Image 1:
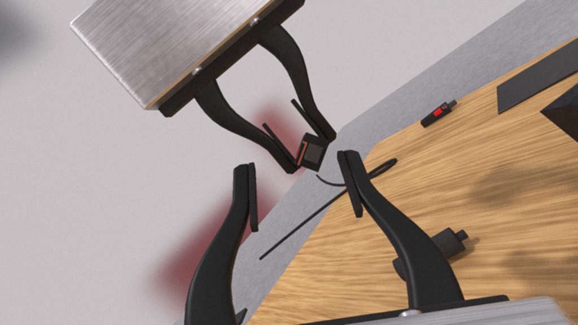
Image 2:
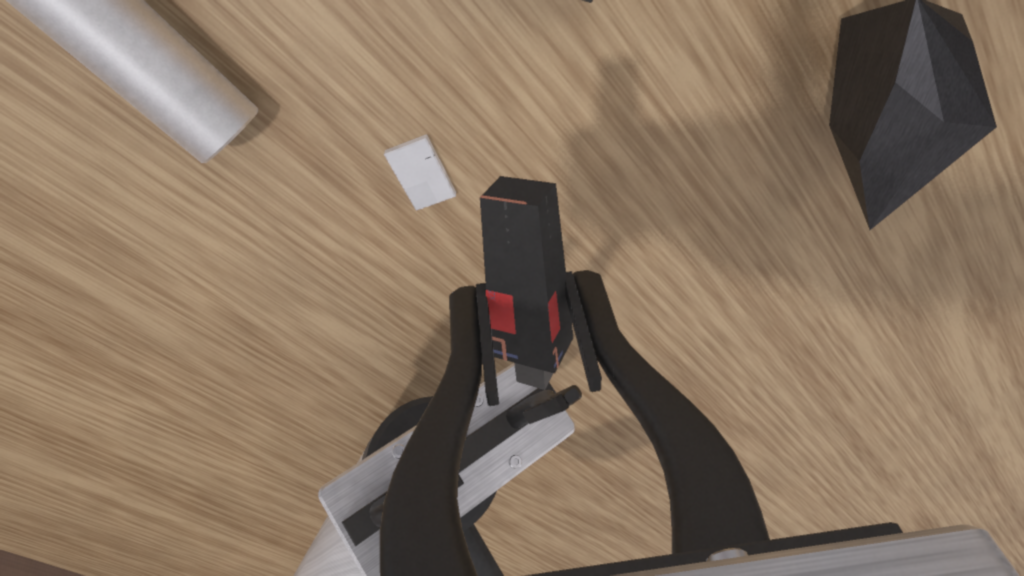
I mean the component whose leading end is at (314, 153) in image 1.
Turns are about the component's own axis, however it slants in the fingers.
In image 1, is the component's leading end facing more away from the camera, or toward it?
Toward
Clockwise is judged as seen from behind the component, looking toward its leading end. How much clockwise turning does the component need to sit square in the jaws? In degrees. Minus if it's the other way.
-30
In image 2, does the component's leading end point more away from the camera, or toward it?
Away
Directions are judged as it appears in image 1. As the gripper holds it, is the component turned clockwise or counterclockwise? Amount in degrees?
Counterclockwise, 30°
